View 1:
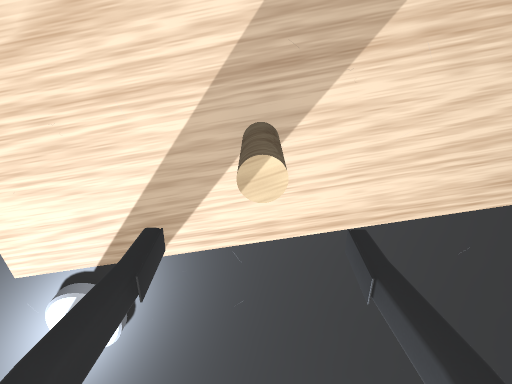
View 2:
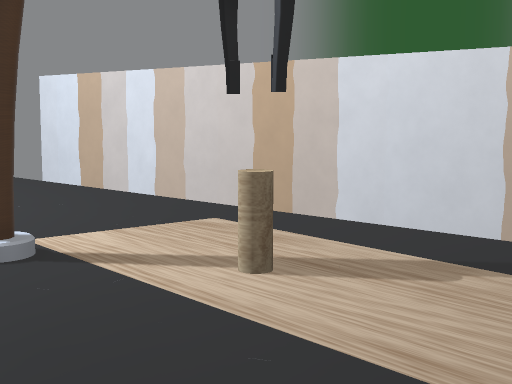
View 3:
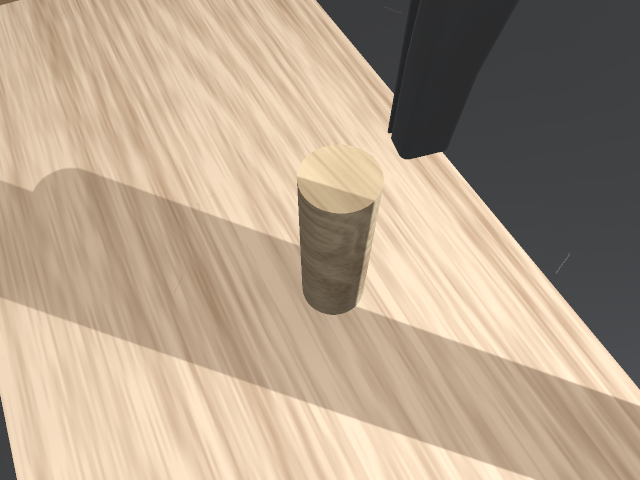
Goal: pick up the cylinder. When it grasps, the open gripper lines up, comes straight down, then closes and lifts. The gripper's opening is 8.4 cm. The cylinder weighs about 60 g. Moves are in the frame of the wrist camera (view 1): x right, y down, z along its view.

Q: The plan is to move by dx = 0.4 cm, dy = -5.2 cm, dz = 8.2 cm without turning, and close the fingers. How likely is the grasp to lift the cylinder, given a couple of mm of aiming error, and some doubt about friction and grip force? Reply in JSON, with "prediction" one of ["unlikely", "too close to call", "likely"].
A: {"prediction": "too close to call"}

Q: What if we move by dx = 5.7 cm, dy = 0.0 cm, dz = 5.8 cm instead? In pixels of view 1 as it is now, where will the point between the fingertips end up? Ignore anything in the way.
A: (343, 226)

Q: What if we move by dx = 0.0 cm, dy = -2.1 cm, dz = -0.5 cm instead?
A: (255, 194)

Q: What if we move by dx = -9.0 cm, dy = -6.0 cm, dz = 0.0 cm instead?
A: (59, 109)

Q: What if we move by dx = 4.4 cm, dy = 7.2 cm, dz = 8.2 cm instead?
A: (317, 322)
